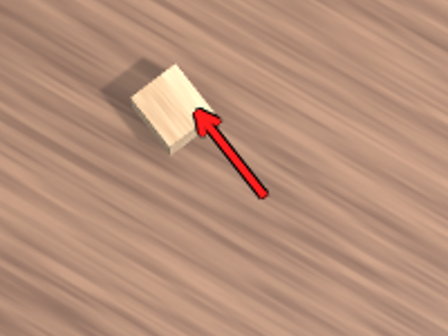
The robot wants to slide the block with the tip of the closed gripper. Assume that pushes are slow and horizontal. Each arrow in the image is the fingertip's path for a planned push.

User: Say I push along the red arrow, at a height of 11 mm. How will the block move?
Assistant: It slides, and turns counterclockwise by about 20° (seen from above).
